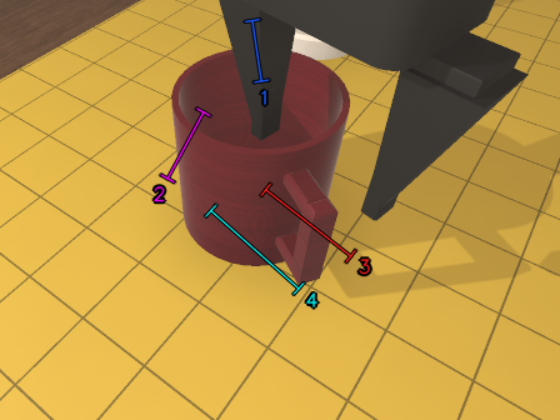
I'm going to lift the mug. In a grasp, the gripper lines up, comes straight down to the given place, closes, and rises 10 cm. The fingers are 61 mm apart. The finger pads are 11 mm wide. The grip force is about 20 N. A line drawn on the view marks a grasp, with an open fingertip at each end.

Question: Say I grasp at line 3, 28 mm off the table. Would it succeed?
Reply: Yes.
